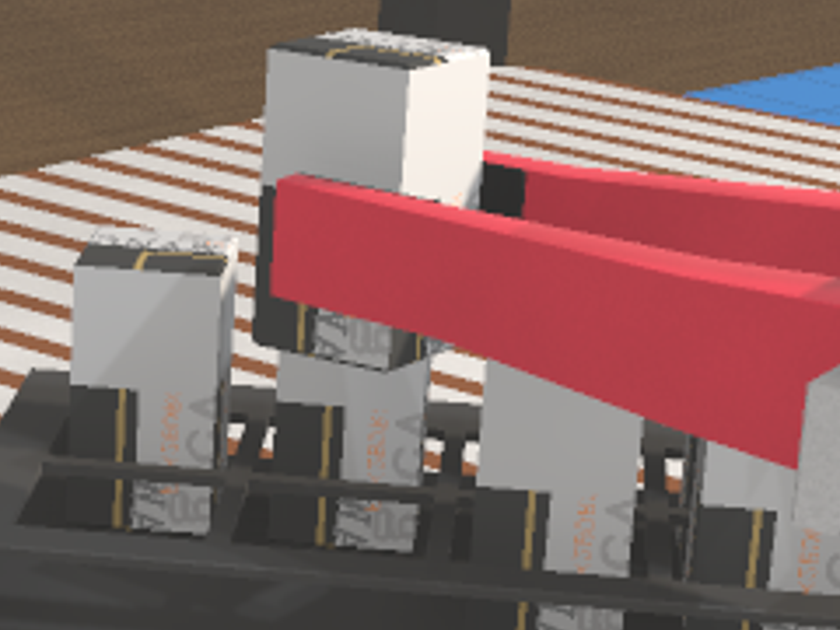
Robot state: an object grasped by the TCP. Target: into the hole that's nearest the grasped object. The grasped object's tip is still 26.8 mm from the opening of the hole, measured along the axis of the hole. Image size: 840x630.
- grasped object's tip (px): [360, 345]
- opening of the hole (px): [333, 518]
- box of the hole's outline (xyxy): [227, 479, 435, 560]
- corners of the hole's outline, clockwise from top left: [248, 479], [435, 494], [424, 560], [227, 543]
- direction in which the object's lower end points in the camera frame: [-0.05, 0.95, 0.31]
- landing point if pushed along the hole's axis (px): [348, 528]
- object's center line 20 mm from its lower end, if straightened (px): [369, 204]
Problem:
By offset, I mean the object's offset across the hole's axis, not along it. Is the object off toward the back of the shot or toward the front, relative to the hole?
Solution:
Toward the front
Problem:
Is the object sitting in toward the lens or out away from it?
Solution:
in
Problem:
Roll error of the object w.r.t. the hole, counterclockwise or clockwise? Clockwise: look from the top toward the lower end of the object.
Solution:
clockwise
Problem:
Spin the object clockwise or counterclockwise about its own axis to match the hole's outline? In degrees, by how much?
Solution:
27° counterclockwise
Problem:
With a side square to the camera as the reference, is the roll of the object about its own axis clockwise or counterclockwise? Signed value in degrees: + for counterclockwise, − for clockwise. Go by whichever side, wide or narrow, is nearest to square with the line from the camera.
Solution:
-30
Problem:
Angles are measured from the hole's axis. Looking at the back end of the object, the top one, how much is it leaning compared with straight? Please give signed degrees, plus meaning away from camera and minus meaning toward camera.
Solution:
+2°
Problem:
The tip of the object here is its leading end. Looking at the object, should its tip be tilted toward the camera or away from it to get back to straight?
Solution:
away
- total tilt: 2°
